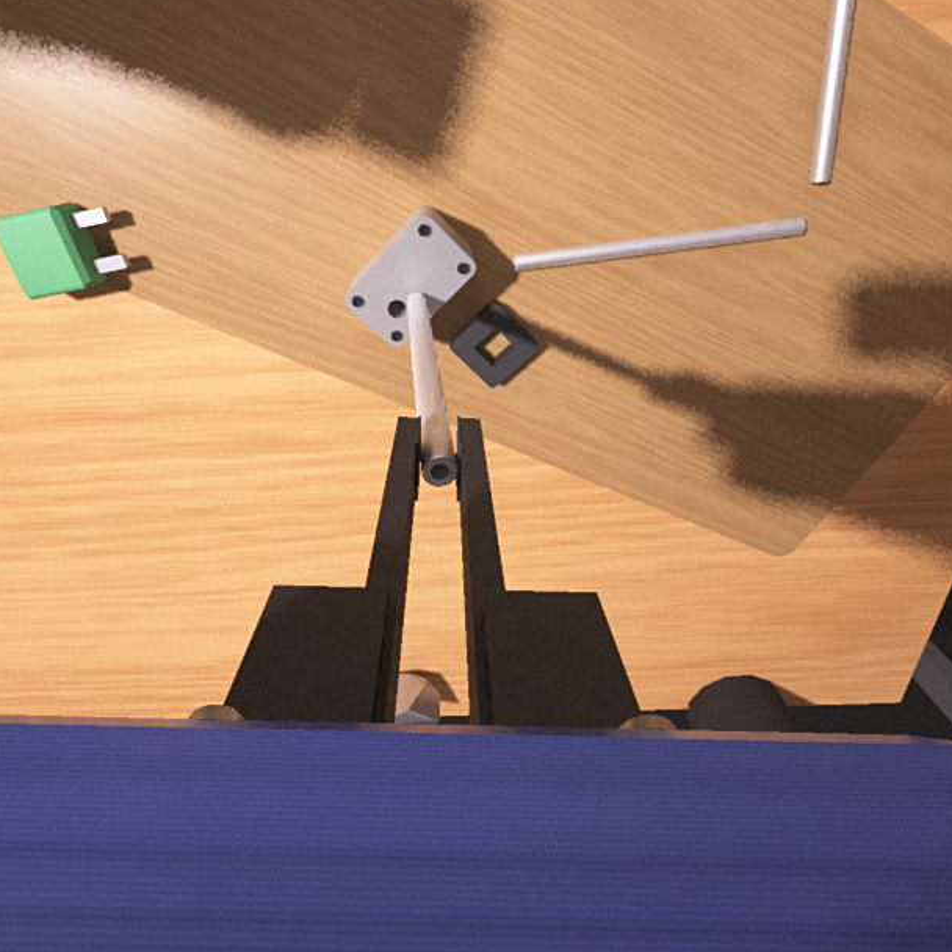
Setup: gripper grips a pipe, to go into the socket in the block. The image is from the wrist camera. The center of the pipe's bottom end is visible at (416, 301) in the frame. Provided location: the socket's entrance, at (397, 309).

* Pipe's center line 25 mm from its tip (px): (418, 319)
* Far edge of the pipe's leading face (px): (415, 310)
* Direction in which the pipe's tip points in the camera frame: [-0.07, -0.42, 0.90]
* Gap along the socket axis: 4.1 mm
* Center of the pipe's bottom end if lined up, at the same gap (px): (396, 311)
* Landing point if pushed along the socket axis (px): (416, 299)
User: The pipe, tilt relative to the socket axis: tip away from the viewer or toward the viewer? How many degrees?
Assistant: 1° away
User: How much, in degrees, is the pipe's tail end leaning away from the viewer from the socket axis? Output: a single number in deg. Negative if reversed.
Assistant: -1
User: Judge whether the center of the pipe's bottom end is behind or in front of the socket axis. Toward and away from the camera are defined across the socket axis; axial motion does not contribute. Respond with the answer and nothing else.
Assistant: In front
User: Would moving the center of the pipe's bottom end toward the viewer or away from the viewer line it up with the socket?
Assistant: Away
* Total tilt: 4°
